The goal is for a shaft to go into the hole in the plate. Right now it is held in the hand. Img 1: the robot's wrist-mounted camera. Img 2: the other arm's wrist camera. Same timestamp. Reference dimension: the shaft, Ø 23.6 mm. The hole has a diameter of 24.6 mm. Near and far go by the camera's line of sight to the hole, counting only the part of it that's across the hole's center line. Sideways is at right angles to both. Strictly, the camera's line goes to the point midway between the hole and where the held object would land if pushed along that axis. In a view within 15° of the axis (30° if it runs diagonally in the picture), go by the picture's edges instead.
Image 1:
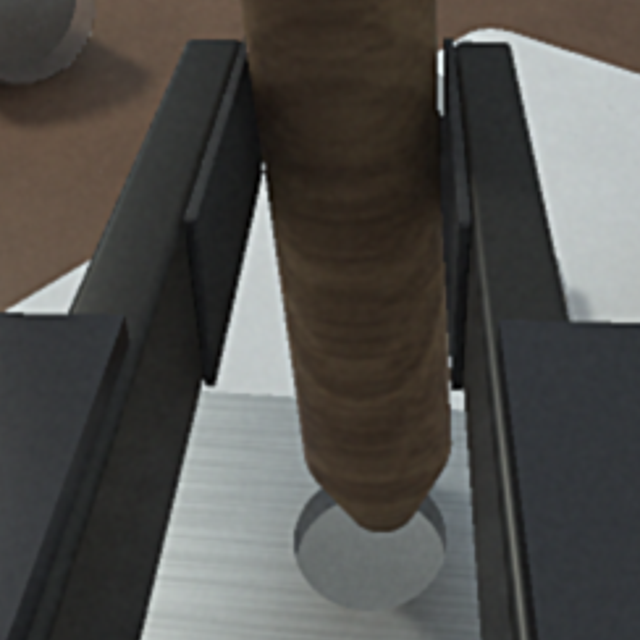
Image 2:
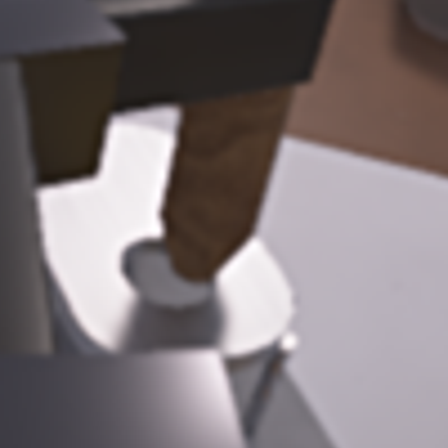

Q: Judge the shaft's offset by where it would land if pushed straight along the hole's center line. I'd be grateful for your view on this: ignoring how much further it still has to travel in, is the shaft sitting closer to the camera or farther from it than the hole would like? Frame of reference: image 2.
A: farther
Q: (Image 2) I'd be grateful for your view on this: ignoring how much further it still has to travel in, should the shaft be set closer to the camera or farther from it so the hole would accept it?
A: closer
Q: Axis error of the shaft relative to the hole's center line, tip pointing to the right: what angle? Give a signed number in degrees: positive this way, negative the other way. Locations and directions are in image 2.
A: 1
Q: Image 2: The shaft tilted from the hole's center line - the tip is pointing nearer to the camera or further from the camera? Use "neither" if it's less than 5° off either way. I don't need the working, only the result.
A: neither
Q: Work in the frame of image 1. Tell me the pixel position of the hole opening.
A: (370, 536)
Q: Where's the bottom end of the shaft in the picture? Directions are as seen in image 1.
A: (382, 500)
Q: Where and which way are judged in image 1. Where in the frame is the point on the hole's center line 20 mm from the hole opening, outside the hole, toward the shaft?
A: (367, 450)
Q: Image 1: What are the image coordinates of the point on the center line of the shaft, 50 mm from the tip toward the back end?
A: (361, 264)
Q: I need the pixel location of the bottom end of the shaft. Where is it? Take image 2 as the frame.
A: (194, 267)
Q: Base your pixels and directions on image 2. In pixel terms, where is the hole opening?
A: (168, 268)
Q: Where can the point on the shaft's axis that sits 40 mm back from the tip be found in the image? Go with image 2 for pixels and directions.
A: (230, 128)
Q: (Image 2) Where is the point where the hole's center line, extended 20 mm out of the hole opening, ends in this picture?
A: (186, 204)
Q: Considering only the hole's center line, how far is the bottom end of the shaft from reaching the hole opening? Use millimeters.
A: 0.4 mm
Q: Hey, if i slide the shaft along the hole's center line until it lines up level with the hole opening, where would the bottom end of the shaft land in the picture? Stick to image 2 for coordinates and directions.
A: (194, 268)
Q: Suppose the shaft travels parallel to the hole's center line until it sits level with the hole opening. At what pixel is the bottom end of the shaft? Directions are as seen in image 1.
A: (382, 502)
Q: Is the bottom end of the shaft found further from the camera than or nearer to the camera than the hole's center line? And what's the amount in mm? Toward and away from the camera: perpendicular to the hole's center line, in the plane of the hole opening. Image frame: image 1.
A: Further, 6.1 mm
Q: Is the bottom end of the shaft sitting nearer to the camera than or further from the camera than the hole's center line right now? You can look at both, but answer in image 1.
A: Further
